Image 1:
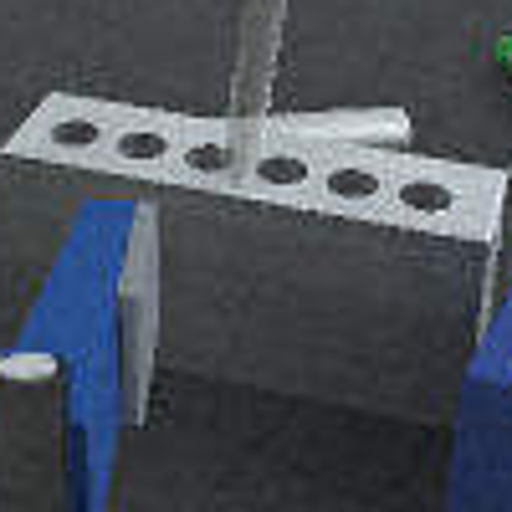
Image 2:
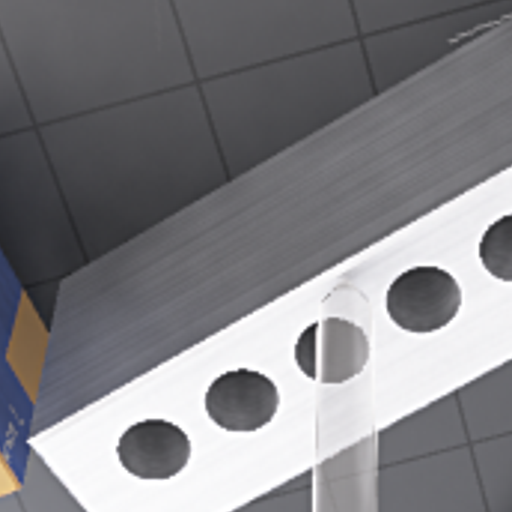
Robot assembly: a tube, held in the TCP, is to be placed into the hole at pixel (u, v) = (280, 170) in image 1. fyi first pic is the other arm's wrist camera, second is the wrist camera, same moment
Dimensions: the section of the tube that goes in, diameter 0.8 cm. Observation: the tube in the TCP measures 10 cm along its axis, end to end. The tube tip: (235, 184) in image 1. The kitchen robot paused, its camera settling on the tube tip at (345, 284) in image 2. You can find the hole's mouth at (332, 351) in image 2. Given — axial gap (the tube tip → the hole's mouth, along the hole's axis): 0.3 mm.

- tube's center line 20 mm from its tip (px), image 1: (248, 105)
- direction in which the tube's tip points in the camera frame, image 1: [-0.14, 0.85, 0.51]
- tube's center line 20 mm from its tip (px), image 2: (345, 363)
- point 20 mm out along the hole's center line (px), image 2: (342, 425)
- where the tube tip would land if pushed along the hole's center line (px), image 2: (345, 283)
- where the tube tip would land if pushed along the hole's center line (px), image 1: (235, 185)
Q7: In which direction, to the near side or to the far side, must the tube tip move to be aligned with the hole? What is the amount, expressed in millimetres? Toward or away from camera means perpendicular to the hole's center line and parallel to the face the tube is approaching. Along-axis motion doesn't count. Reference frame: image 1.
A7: far side, 6.8 mm
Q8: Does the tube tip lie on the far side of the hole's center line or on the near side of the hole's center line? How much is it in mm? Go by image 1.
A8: near side, 6.8 mm
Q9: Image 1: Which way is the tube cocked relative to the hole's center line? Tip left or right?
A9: left
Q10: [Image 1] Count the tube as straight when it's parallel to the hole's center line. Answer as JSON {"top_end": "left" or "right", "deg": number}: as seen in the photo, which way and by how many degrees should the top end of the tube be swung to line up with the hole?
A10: {"top_end": "left", "deg": 6}
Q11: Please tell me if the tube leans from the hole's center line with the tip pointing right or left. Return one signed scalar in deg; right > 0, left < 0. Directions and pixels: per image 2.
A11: +5
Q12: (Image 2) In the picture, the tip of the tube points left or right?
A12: right
